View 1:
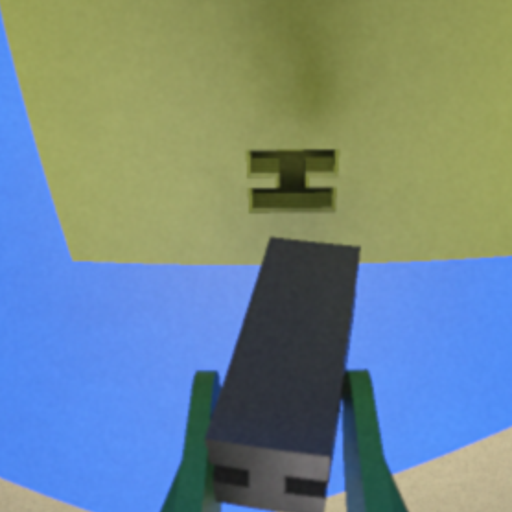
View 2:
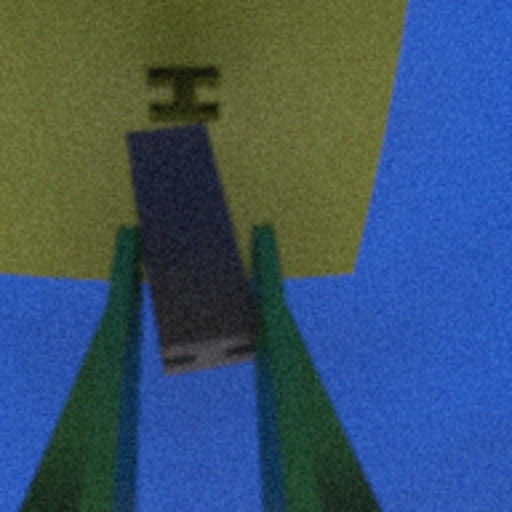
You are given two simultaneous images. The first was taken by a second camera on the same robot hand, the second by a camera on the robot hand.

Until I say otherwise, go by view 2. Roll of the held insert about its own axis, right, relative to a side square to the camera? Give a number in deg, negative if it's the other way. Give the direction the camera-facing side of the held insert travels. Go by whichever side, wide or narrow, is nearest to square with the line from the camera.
5.6
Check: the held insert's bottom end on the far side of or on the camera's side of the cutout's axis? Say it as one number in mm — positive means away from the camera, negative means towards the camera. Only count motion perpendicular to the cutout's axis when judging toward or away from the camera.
-1.5
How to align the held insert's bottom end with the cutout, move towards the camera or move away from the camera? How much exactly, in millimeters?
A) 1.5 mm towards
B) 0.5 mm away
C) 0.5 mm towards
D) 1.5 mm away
D
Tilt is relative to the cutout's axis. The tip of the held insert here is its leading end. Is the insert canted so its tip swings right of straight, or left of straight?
Left
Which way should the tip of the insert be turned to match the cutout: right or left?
Right
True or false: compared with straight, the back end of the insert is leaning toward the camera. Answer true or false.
false
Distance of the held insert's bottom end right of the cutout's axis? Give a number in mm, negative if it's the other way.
-2.6
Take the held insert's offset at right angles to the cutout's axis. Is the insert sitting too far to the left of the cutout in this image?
Yes
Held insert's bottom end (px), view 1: (313, 276)
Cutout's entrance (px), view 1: (292, 182)
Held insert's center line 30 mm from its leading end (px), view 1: (274, 451)
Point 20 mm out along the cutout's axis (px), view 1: (295, 288)
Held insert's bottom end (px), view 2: (166, 151)
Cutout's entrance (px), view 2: (184, 97)
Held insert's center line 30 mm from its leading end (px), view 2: (204, 327)
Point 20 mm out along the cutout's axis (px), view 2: (182, 172)
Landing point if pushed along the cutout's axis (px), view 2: (169, 90)
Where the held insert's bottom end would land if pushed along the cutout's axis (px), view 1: (309, 189)
